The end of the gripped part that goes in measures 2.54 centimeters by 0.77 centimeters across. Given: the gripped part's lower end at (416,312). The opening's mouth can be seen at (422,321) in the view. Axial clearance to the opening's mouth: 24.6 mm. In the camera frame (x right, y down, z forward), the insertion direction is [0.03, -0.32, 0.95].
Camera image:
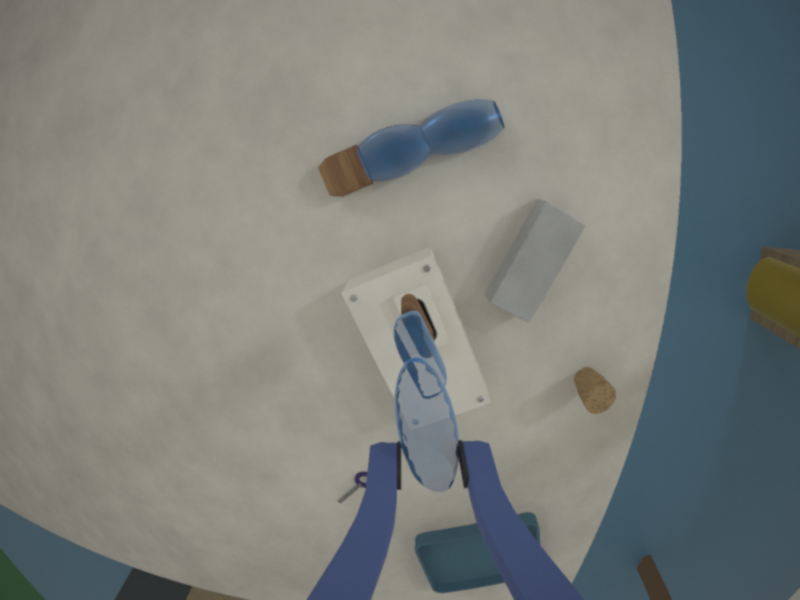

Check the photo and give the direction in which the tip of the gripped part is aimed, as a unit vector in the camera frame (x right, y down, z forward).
[0.00, -0.33, 0.94]
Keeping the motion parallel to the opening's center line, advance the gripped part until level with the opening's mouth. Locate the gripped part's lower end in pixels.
(416,296)
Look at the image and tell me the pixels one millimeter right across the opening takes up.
1.8
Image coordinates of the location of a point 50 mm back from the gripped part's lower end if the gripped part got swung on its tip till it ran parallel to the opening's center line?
(416,359)
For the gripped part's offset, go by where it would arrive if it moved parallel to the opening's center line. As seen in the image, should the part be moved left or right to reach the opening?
Right
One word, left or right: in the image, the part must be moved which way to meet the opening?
right
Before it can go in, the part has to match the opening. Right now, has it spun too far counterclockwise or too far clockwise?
counterclockwise
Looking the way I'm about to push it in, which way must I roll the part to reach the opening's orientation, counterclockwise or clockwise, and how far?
Clockwise, 2°.
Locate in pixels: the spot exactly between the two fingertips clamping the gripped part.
(429,446)
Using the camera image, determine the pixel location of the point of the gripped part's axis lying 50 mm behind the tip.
(421,360)
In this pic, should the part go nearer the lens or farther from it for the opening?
Farther
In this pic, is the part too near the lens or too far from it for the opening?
Too near
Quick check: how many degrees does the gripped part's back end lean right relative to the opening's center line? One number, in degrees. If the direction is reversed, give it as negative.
2
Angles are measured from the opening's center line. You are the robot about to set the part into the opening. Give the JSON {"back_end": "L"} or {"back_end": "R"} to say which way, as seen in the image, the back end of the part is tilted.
{"back_end": "R"}
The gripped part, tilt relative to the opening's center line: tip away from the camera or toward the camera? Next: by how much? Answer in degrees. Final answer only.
Toward, 1°
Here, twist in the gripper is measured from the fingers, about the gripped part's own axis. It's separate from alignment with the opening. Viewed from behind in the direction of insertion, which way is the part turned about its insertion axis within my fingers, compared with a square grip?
Anticlockwise
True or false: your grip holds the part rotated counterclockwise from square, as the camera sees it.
True
